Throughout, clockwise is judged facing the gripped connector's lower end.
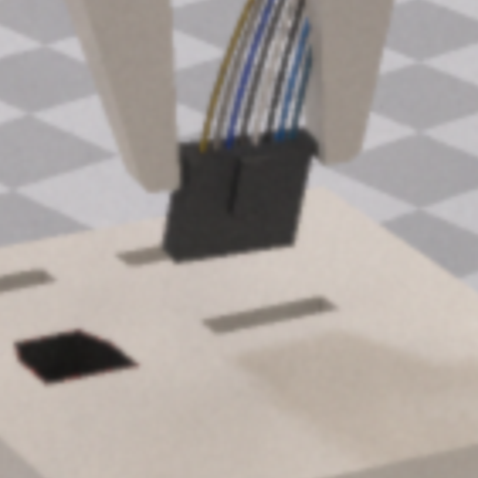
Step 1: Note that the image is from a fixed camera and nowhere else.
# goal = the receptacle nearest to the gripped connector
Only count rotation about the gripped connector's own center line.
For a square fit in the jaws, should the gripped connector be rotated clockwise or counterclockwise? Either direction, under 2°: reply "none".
counterclockwise
